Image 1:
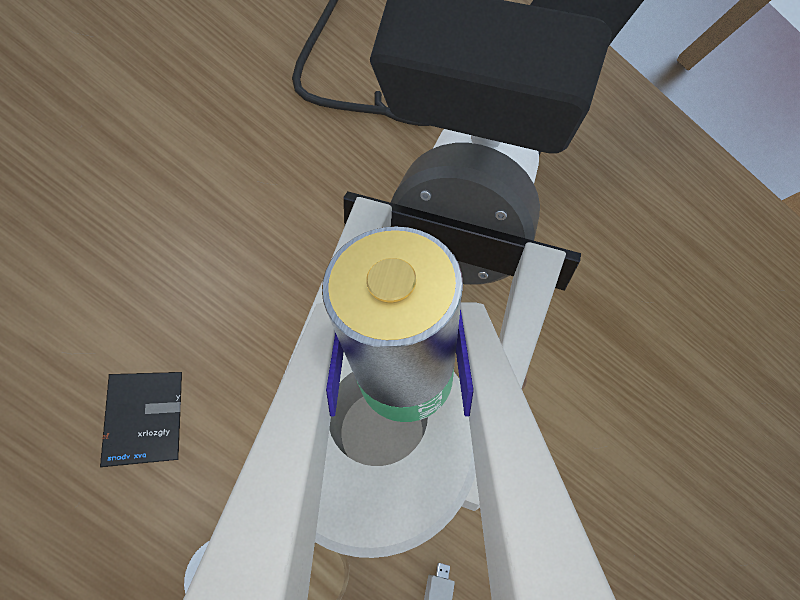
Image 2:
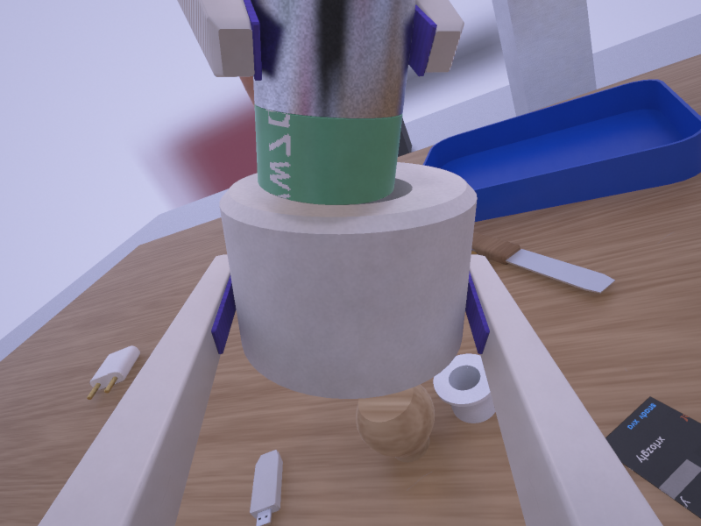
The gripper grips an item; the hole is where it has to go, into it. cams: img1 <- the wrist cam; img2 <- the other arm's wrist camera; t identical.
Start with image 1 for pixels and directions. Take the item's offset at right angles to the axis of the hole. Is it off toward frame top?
Yes
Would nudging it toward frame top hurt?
Yes
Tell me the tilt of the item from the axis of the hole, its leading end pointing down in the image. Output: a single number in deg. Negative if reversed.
5
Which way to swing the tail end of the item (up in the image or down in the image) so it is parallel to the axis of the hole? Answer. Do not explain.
down
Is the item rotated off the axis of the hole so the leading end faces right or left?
right
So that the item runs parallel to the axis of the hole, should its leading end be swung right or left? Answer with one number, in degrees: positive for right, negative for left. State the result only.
-4
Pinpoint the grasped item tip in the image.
x=406, y=375
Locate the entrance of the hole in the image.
x=377, y=413
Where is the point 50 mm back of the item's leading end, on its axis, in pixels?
x=391, y=281
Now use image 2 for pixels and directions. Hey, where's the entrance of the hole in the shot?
x=349, y=187
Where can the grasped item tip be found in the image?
x=326, y=183
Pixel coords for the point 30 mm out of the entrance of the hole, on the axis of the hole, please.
x=345, y=33
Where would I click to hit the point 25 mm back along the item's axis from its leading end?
x=332, y=35
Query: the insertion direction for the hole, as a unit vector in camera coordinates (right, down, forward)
[0.02, 0.91, 0.41]
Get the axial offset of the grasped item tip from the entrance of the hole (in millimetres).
4 mm
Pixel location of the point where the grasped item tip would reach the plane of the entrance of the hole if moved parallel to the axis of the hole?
x=327, y=202
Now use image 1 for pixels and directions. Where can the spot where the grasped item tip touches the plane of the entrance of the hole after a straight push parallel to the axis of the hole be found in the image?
x=405, y=379
